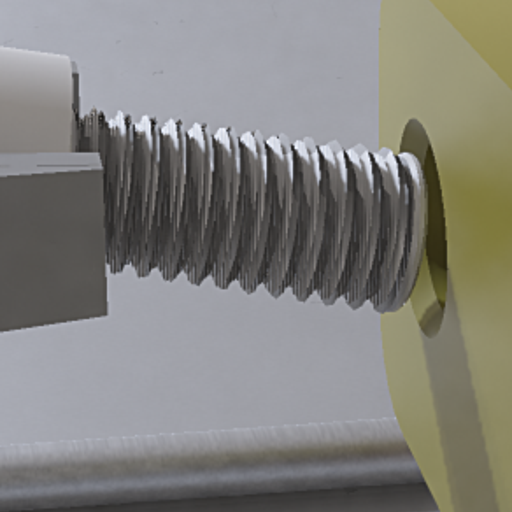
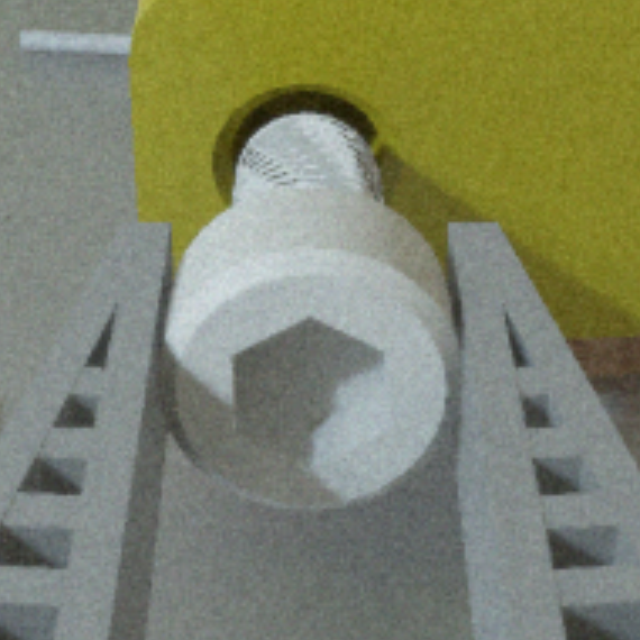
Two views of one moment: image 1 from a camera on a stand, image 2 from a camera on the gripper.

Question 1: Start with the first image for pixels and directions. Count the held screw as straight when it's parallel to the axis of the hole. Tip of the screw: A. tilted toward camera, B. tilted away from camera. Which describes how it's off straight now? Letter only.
B

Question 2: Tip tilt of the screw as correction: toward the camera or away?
As correction, the tip should be tilted 4.7° toward the camera.

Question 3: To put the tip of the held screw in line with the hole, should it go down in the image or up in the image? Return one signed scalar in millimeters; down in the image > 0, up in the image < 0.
-0.5
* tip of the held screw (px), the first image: (404, 233)
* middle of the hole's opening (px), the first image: (421, 227)
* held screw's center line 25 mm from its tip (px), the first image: (146, 196)
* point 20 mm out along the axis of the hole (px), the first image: (210, 236)
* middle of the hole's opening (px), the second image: (306, 166)
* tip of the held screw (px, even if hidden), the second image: (307, 177)
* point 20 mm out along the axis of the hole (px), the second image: (306, 271)
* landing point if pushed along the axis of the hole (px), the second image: (307, 169)
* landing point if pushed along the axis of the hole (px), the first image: (421, 232)

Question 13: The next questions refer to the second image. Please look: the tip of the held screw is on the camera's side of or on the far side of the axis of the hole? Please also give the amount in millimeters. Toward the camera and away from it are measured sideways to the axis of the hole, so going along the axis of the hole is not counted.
far side, 0.5 mm
